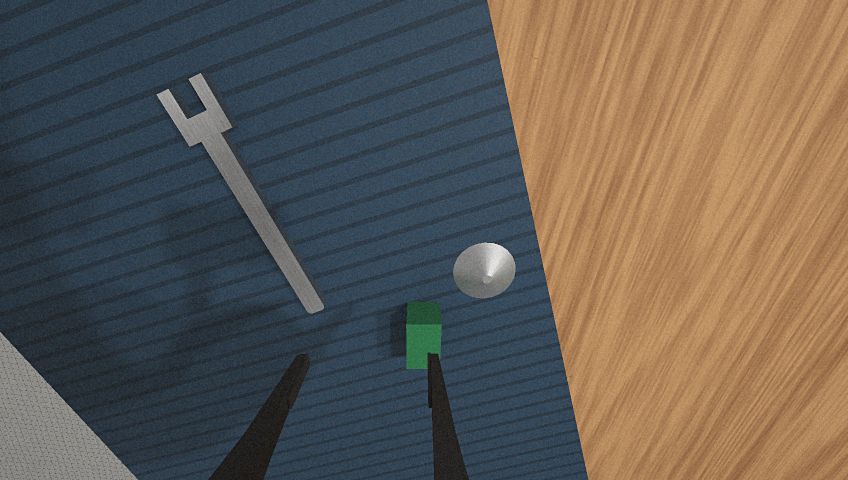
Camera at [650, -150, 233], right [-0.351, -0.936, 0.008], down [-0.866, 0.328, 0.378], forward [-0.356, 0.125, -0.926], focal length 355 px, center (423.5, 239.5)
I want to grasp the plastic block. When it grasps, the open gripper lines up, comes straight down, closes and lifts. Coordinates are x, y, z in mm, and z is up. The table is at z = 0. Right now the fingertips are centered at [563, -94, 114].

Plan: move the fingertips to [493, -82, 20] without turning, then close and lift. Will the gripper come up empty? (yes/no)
no
